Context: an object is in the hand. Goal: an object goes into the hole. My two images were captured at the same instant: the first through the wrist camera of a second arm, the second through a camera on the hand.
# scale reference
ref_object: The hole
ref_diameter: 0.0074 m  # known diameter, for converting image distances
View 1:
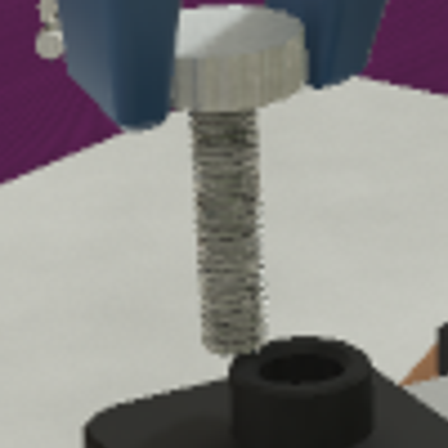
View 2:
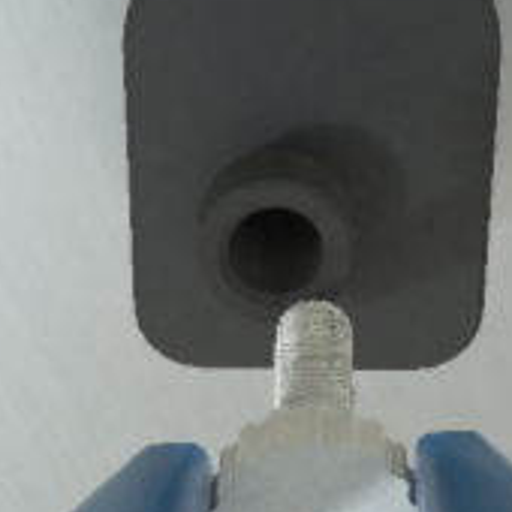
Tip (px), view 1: [235, 343]
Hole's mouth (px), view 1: [300, 362]
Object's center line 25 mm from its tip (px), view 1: [221, 71]
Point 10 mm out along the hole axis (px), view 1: [295, 254]
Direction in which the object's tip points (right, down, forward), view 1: [0.07, 0.93, 0.37]
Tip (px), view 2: [313, 332]
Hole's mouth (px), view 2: [276, 256]
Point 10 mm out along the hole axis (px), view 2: [274, 316]
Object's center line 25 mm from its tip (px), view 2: [314, 502]
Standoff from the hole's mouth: 0.2 mm
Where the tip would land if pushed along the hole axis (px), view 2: [313, 331]
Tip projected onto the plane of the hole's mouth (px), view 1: [235, 345]
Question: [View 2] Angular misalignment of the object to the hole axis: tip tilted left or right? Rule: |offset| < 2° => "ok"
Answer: ok
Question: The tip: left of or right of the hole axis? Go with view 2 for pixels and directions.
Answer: Right
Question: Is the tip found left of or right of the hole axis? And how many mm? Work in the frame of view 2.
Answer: Right, 3.0 mm
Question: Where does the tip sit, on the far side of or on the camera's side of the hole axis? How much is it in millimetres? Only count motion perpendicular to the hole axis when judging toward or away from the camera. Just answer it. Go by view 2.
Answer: Far side, 6.4 mm
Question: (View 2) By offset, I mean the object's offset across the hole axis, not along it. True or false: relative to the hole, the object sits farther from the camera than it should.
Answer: True
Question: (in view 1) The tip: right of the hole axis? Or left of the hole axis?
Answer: Left
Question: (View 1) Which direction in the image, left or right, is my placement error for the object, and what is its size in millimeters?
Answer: Left, 5.5 mm
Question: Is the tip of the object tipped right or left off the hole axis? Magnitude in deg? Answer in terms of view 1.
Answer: 0.0°
